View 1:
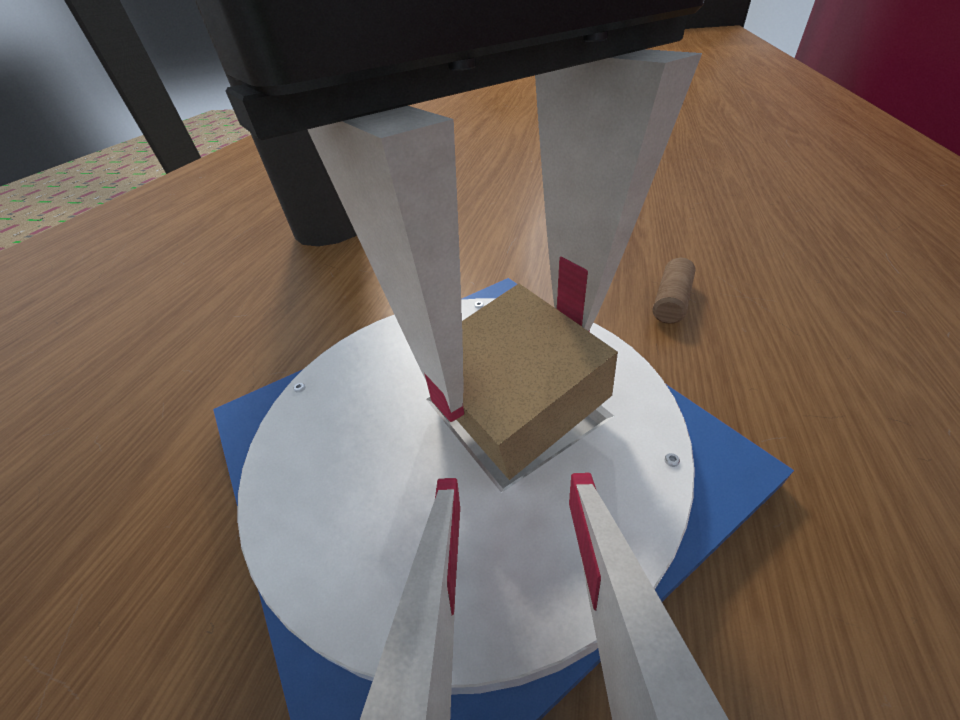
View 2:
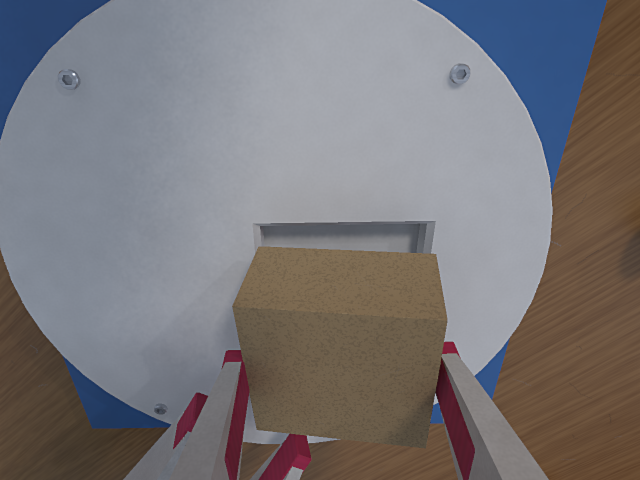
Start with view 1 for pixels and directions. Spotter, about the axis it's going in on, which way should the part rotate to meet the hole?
Clockwise

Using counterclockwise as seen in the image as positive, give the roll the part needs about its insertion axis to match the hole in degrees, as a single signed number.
-2

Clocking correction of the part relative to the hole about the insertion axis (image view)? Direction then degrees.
CW 2 deg

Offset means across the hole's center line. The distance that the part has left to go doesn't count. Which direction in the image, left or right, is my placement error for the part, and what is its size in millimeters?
Right, 1.0 mm

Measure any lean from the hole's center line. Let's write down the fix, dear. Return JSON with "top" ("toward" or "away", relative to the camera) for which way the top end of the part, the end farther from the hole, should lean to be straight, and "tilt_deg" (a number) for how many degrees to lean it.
{"top": "away", "tilt_deg": 8}

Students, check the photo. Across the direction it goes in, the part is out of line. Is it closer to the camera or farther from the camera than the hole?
Closer

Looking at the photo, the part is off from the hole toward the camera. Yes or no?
Yes

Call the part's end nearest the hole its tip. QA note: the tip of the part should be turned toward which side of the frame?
Left

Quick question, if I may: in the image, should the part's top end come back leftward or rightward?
It should come back 5° rightward.
